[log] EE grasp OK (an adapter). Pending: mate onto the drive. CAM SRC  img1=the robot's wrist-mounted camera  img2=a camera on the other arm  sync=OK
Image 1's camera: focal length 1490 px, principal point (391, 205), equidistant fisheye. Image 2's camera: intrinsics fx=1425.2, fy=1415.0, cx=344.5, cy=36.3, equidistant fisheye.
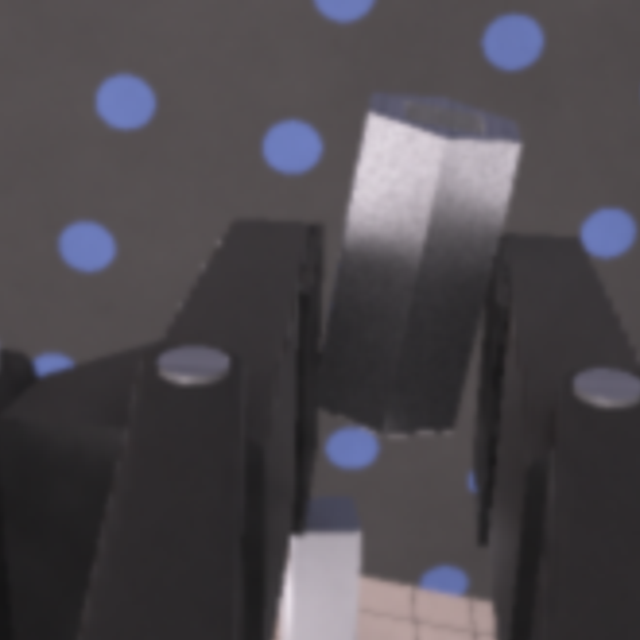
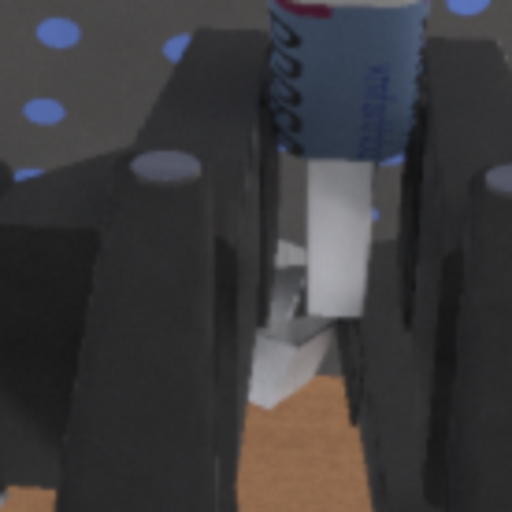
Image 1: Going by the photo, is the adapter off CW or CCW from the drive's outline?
It's off 10° CW.
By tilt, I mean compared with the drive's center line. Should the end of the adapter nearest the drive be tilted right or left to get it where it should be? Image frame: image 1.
right
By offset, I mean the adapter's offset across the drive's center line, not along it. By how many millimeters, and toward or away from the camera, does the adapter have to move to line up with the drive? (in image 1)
4 mm toward the camera.
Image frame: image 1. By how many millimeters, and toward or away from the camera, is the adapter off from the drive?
4 mm away from the camera.
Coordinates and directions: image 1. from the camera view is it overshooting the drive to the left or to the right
to the right
